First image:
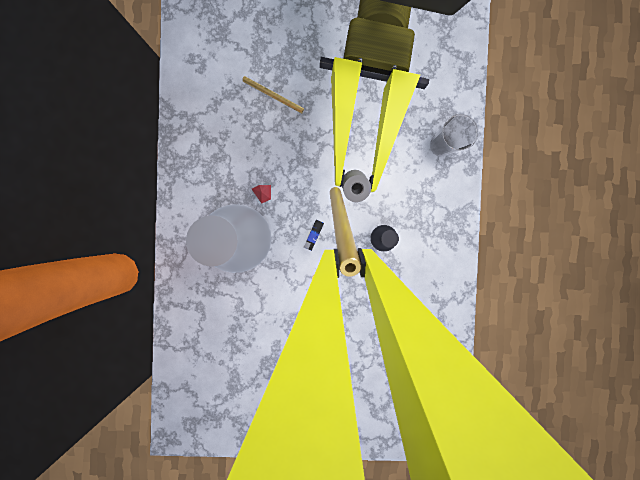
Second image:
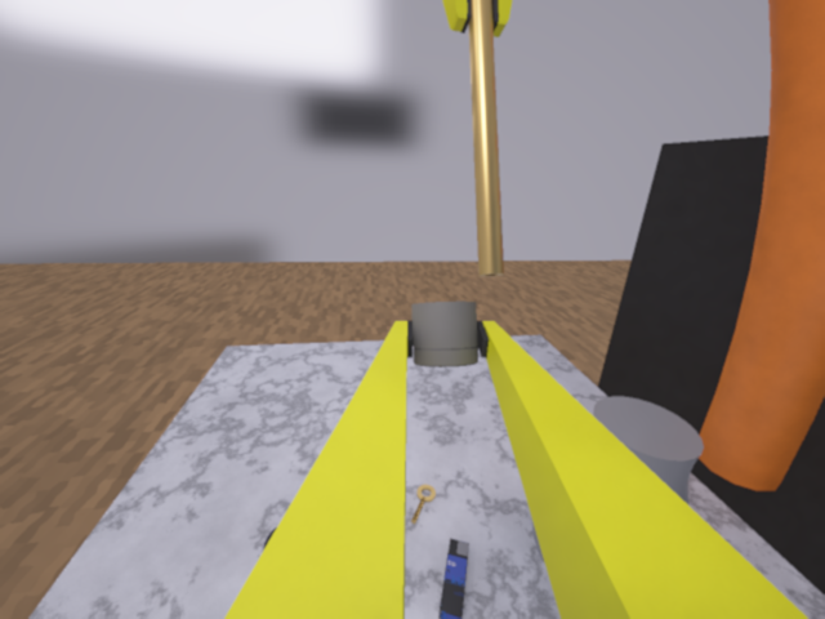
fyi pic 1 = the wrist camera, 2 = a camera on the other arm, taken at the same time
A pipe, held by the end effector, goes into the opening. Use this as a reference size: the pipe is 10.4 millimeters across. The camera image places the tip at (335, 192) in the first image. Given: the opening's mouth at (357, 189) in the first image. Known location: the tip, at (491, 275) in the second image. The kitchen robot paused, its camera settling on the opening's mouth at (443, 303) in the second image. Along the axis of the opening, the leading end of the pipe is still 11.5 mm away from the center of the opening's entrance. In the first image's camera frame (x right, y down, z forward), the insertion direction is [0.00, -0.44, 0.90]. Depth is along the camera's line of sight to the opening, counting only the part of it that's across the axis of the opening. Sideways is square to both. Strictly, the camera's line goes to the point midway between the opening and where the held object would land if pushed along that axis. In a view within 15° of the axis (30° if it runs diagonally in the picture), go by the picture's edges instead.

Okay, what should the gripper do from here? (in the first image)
Shift the pipe 20 mm right and 7 mm to the far side. Then guide it straight in.
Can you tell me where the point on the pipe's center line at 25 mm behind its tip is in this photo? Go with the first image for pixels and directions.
(337, 201)
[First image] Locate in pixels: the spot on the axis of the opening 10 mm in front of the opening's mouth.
(358, 192)
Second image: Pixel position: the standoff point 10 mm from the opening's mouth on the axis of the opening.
(442, 279)
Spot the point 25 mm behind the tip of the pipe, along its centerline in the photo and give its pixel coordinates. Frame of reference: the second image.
(488, 216)
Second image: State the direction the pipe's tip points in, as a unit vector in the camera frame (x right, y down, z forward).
[0.03, 1.00, -0.05]
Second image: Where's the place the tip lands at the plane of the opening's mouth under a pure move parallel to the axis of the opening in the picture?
(492, 302)
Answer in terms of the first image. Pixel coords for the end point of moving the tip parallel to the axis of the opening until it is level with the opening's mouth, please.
(334, 189)
